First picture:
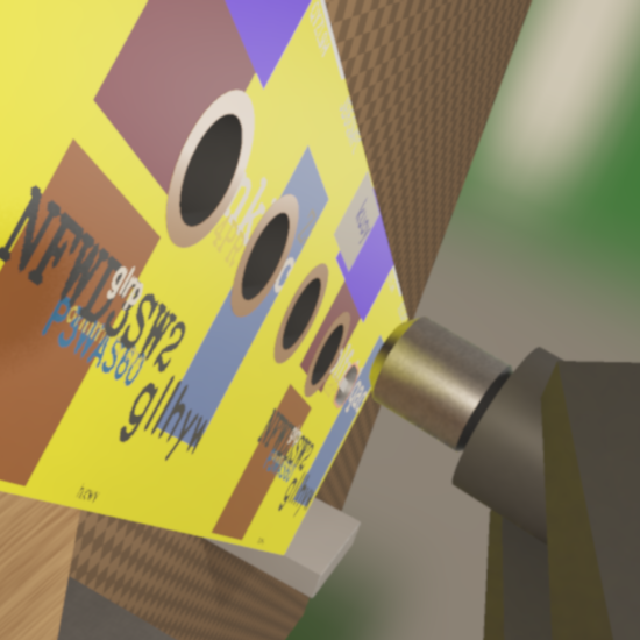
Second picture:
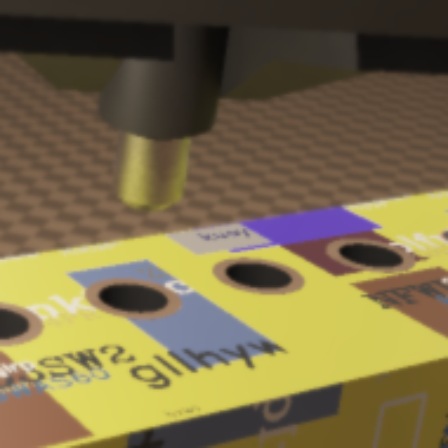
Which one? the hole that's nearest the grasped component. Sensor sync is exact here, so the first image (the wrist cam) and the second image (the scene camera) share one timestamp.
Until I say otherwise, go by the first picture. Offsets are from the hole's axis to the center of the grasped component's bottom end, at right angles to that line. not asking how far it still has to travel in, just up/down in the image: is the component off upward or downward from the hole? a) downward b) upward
a
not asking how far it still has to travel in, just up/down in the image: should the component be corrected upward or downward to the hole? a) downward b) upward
b
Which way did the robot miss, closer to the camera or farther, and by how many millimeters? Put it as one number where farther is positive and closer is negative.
-3.5 mm
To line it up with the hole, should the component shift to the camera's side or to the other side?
the other side
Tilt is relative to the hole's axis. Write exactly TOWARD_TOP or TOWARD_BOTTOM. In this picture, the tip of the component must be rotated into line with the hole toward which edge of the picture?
TOWARD_BOTTOM
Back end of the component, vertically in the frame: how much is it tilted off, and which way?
5.4°, down
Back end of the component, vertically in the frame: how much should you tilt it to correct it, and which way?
5.4°, up
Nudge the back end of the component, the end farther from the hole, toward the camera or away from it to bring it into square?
Away from it
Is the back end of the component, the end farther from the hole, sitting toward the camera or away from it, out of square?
Toward the camera
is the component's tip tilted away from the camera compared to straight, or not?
yes
